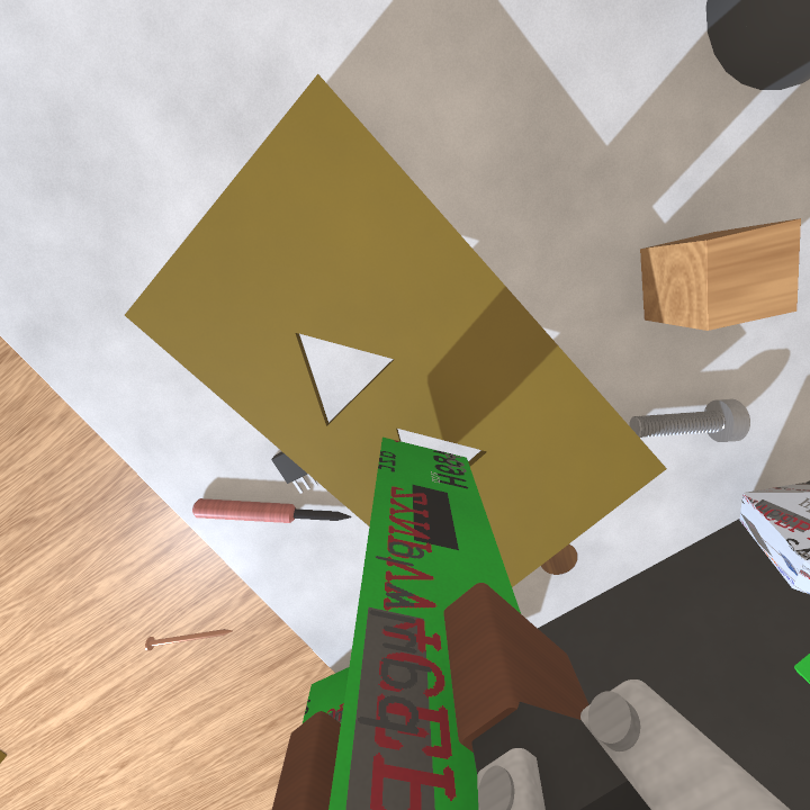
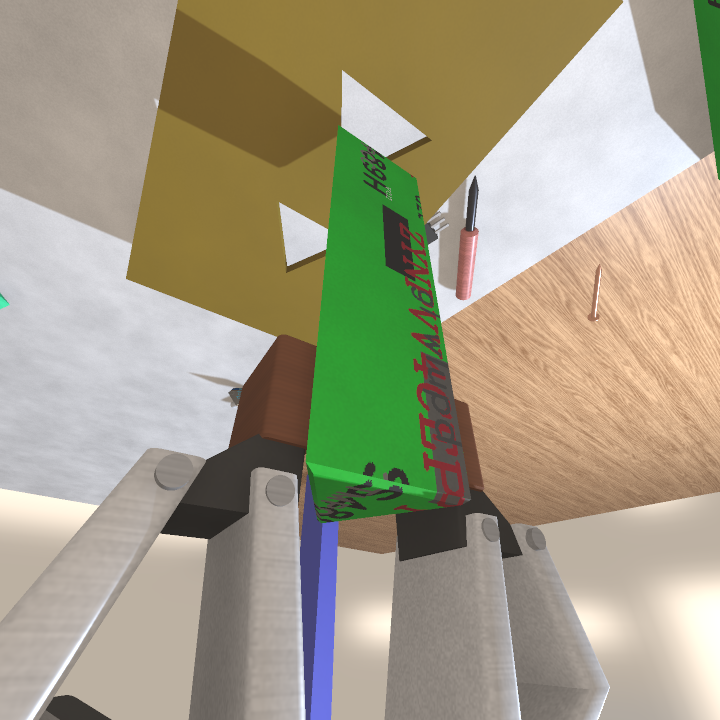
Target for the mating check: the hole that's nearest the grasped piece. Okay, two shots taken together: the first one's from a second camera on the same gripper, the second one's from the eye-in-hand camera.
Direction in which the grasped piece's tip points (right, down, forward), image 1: [0.00, -0.29, 0.96]
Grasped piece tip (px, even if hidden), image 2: (364, 174)
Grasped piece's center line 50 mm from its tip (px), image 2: (364, 248)
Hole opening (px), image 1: (434, 464)
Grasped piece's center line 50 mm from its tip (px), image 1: (422, 534)

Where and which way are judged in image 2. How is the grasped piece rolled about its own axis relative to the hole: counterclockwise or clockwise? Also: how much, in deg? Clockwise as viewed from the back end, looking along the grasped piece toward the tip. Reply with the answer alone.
Counterclockwise, 1°
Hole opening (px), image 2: (371, 136)
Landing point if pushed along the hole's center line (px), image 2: (364, 158)

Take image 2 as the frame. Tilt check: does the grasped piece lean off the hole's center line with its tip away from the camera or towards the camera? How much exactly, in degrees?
0°
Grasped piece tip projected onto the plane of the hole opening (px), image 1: (417, 455)
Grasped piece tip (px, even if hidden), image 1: (418, 468)
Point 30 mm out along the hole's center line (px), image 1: (439, 495)

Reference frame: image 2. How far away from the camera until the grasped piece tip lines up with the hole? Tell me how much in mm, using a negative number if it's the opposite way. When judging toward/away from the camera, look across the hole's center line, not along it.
-8.9
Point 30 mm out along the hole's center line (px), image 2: (372, 171)

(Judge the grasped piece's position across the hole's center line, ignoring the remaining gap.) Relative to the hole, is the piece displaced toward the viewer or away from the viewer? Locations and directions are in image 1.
Toward the viewer

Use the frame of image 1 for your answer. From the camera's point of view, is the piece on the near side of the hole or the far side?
The near side.
